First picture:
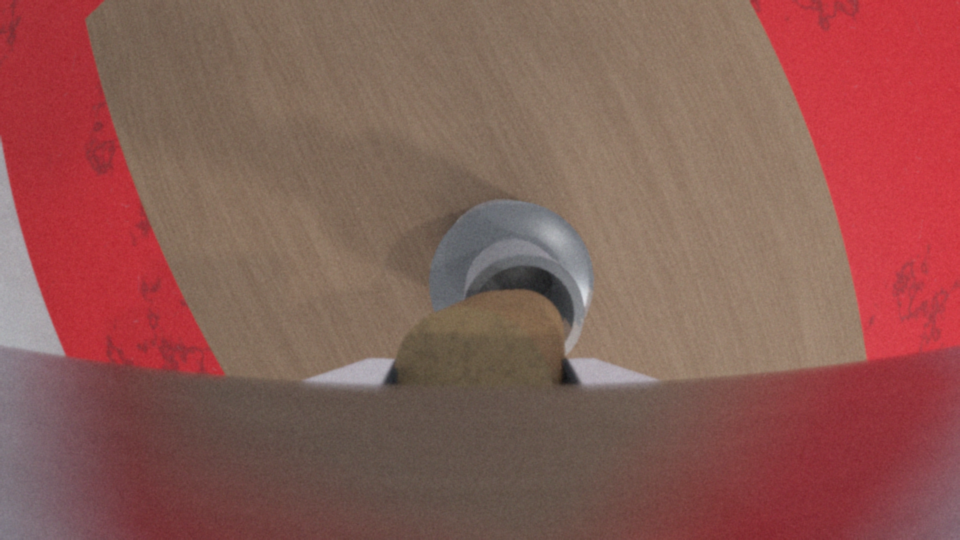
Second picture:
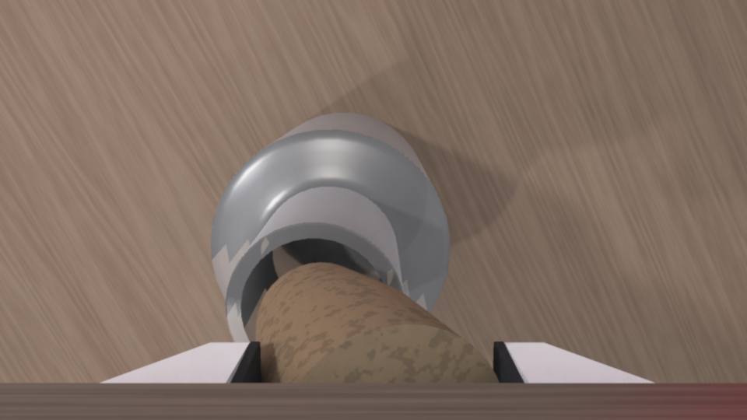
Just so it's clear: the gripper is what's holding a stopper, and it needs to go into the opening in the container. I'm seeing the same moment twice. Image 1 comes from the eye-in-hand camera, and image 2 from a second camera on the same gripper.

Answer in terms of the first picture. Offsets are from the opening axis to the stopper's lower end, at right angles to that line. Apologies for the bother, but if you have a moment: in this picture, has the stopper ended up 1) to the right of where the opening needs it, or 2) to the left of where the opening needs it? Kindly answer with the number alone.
2

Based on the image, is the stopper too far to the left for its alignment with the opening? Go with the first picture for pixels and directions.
Yes

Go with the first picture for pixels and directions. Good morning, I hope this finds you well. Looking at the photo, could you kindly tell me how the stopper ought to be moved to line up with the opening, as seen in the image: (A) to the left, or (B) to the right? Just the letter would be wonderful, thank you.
B

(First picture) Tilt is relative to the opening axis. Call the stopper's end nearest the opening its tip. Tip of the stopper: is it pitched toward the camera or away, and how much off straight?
Away, 7°

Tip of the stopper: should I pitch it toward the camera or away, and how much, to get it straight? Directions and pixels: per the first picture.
Toward, 7°

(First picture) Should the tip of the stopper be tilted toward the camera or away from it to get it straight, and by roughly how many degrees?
Toward the camera, 7°

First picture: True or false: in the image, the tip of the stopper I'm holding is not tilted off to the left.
True

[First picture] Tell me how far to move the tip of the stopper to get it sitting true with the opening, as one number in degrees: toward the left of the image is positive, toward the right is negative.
16°

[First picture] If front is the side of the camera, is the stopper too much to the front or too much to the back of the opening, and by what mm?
Too much to the back, 1.0 mm.

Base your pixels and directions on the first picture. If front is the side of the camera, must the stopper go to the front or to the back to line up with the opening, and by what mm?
To the front, 1.0 mm.

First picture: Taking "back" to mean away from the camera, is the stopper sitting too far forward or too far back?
too far back
